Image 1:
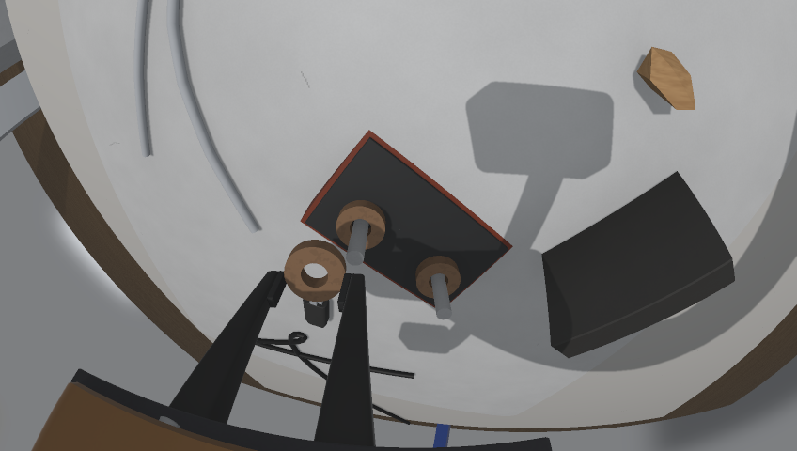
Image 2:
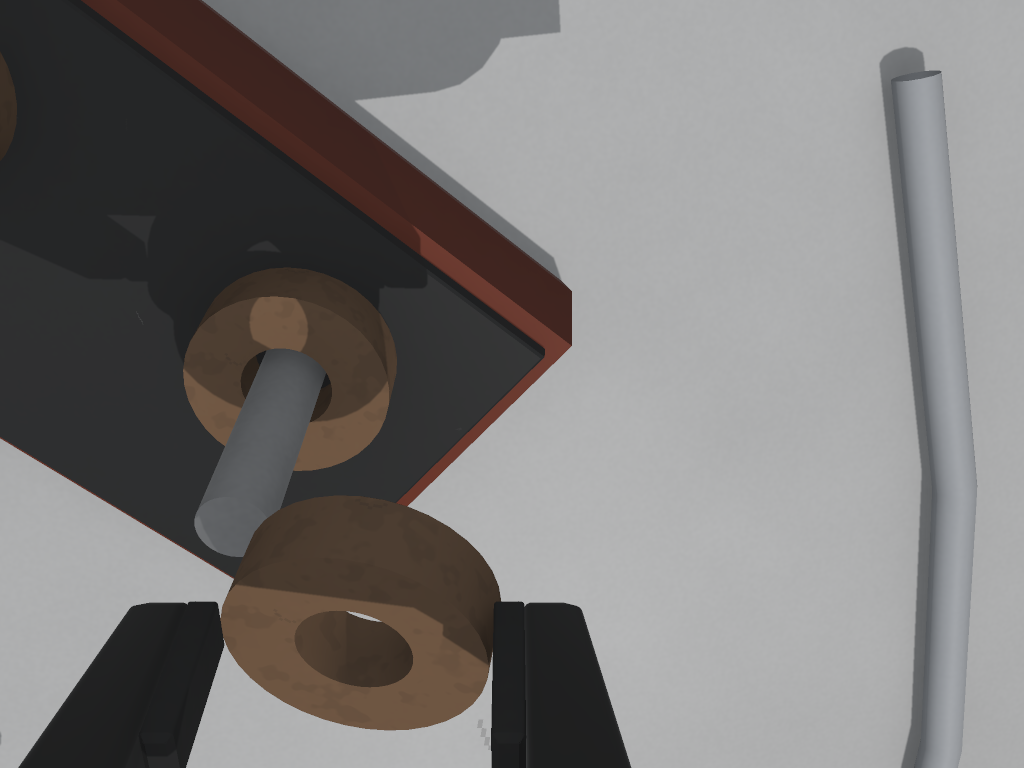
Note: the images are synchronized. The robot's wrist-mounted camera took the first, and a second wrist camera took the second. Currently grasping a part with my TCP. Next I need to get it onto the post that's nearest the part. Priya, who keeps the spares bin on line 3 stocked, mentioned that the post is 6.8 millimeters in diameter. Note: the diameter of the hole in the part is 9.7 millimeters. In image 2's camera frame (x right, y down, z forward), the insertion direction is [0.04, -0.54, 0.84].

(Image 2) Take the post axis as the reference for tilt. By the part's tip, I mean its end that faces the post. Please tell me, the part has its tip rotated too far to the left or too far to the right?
Too far to the right.
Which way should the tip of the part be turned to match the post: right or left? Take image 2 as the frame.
Left
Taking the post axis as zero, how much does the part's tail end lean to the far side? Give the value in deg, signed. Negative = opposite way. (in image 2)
9
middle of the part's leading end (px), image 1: (316, 266)
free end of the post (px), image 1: (354, 258)
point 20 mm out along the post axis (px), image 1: (348, 292)
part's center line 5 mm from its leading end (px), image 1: (315, 273)
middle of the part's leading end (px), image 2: (373, 585)
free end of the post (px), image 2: (232, 527)
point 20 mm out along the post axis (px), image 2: (166, 699)
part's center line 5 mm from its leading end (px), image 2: (359, 632)
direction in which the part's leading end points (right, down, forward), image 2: [0.15, -0.64, 0.76]
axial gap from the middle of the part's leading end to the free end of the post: 6 mm
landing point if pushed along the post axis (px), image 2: (383, 536)
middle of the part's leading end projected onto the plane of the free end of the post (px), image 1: (319, 257)
